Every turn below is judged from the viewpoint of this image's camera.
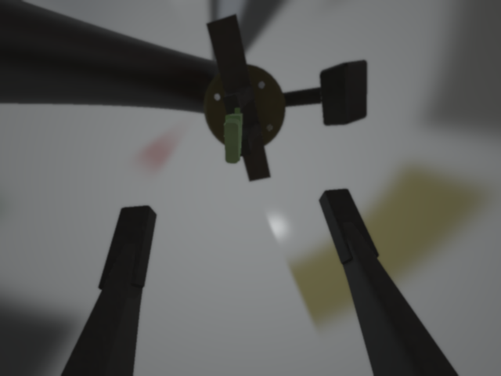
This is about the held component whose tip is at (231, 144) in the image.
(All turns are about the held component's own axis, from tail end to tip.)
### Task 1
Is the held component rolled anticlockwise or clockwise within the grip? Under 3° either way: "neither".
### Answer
Clockwise
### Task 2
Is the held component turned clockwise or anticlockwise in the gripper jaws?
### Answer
Clockwise
